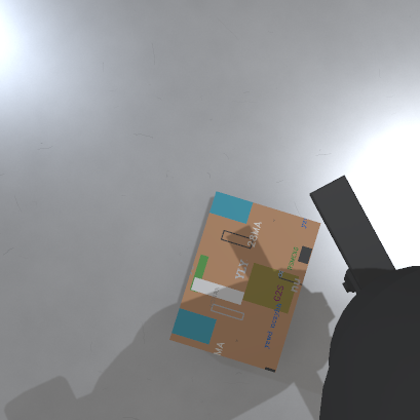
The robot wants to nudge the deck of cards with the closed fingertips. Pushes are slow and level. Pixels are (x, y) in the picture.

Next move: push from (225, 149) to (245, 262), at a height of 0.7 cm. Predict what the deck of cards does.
It slides along with almost no turn.
